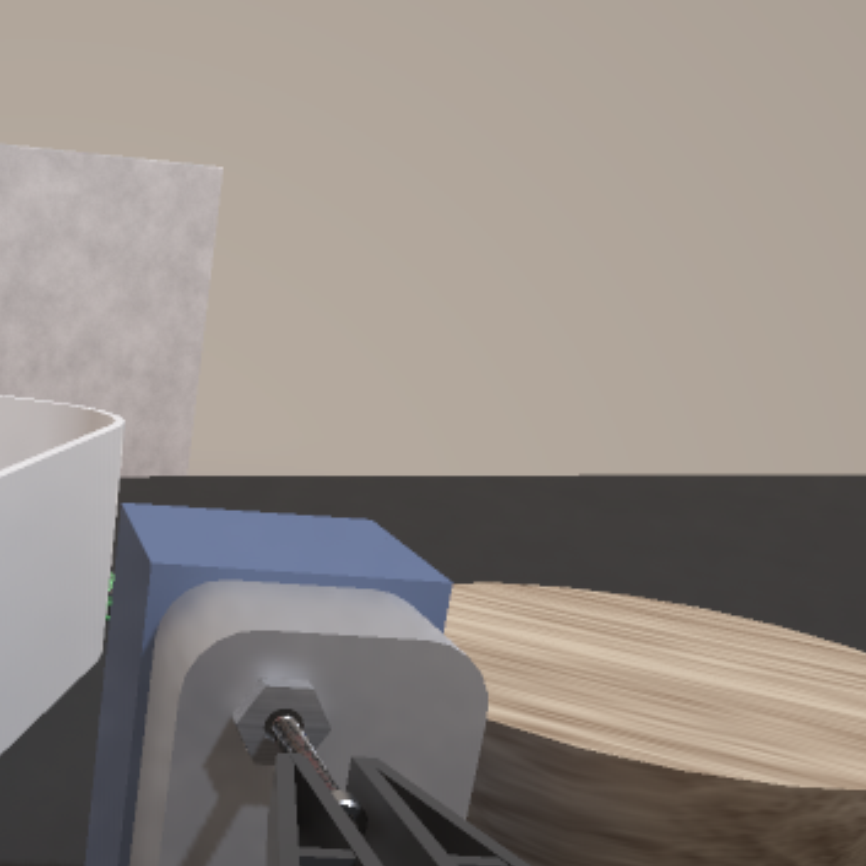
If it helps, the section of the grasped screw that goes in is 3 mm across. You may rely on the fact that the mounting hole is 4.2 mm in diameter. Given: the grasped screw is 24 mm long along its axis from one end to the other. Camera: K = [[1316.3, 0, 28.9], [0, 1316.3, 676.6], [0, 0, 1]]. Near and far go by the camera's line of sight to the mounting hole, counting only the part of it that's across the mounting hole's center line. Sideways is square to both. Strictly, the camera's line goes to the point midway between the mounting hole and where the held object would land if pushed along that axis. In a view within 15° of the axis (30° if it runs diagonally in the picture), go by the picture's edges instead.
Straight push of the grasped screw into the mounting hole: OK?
Yes. It's lined up and straight, so slide it straight in.
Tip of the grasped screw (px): [284, 727]
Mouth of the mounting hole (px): [283, 727]
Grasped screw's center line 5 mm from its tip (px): [294, 745]
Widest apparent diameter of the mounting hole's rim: 40 px
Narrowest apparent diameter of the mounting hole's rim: 36 px
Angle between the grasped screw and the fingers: 0°
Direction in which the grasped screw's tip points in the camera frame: [-0.04, -0.33, 0.94]
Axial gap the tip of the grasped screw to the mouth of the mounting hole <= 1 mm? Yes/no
Yes
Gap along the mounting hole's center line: 0.2 mm
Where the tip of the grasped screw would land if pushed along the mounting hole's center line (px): [283, 727]
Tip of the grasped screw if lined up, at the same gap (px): [284, 727]
